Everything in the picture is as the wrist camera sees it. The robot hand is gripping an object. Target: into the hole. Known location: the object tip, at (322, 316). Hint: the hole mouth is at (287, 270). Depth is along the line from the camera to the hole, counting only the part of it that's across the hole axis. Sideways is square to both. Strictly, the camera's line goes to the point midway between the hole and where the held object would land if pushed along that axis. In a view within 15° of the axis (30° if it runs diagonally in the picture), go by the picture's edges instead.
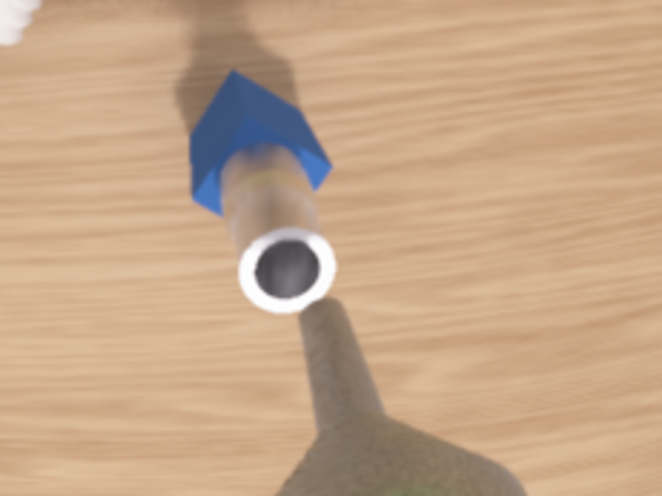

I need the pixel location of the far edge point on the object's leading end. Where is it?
(327, 335)
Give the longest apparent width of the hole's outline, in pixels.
70 px
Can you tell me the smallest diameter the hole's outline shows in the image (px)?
61 px
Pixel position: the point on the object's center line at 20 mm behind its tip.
(342, 389)
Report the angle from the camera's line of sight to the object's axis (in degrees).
36°
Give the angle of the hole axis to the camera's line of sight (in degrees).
29°
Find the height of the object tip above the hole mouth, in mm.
23.0 mm
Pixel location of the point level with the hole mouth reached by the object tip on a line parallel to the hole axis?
(303, 258)
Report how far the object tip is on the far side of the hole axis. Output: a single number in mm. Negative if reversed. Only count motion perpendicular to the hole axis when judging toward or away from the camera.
-1.6
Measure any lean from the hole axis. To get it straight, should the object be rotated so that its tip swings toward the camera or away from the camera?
Away from the camera
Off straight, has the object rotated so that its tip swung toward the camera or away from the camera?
Toward the camera
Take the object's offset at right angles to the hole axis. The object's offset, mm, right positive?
3.7 mm
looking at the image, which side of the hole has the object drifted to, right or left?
right
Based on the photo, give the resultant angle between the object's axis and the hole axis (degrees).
3°
